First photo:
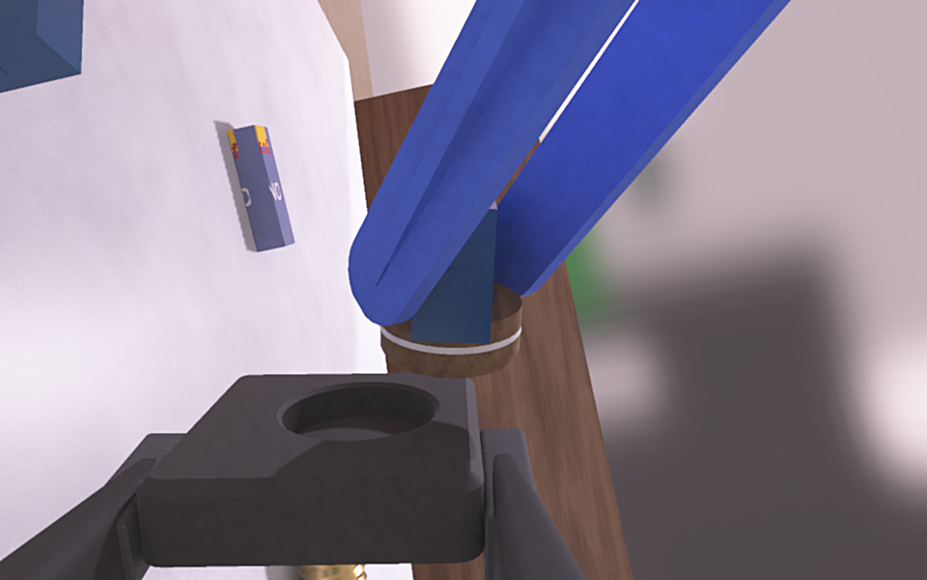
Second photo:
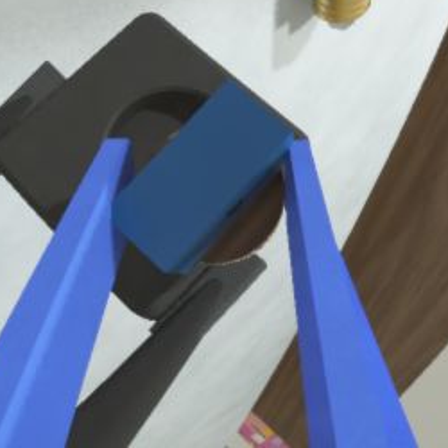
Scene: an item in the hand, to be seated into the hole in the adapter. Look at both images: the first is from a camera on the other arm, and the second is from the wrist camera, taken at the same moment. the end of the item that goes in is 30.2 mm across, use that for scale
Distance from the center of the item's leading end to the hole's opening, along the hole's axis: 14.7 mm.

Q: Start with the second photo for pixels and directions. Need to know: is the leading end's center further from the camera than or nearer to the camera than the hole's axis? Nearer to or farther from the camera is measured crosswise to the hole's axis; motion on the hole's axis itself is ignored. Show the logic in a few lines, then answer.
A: The second photo: leading end at (217, 198), hole at (170, 150)
The first photo: leading end at (449, 348), hole at (359, 407)
Let g be the gap along the axis, d the offset away from the second photo's camera, and s the offset to the right in the second photo
s ≈ 8.1 mm
In the second photo it looks -13.7 mm out along the axis: 0.34 g + 0.94 d - 0.07 s = -13.7
In the first photo it looks 11.5 mm out along the axis: 0.94 g + 0.23 d + 0.27 s = 11.5
Solving: g = 14.6 mm, d = -19.3 mm
Answer: nearer
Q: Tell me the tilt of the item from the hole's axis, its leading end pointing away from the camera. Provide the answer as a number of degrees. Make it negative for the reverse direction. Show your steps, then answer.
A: If it were straight, the item would be seen about 15° from end-on
It's seen about 9° from end-on
Its rear end leans 15 - 9 = 6° nearer to the camera, so its leading end points further from the camera
Answer: 6
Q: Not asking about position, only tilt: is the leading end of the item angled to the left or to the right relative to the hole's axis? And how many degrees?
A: 5° right
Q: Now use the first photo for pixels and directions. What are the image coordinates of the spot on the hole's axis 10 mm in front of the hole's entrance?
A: (358, 365)
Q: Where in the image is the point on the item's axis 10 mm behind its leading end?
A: (451, 305)
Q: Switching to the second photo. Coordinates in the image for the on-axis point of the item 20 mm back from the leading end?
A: (207, 185)
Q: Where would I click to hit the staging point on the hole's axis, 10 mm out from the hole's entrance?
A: (165, 136)
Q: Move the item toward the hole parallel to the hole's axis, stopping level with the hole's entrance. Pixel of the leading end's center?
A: (220, 213)
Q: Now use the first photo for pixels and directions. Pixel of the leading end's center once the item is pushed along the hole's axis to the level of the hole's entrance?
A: (450, 412)
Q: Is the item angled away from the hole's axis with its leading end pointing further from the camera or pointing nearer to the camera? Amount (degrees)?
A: 8° further
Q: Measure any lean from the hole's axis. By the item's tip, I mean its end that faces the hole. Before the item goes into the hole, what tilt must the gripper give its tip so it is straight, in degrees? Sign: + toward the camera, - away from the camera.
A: +8°
